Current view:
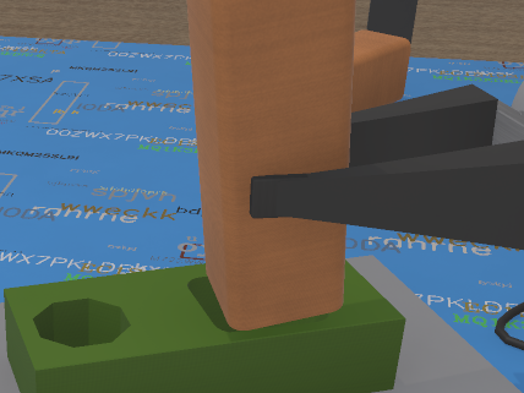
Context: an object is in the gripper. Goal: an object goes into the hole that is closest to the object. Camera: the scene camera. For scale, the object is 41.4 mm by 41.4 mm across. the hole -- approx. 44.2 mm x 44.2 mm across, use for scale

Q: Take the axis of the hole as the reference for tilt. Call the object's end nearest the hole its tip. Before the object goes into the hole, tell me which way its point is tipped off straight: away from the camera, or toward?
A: Away

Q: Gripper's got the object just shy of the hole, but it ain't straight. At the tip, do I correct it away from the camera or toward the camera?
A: Toward

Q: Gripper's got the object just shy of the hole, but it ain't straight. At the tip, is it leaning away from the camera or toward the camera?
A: Away

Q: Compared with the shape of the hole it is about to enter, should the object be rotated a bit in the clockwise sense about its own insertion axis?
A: No

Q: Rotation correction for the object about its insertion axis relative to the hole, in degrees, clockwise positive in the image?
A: -5

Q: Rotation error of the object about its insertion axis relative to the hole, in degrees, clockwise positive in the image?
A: +5

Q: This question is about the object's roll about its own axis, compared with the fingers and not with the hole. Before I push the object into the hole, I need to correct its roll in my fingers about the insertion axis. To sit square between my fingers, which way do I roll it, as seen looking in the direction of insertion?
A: Clockwise

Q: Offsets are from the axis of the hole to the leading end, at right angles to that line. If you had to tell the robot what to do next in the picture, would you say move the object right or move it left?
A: I'd say move it left.

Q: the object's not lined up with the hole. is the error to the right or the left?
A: to the right

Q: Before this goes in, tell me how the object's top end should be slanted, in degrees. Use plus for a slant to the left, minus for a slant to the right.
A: -5°

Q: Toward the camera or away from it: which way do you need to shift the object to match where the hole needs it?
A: Away
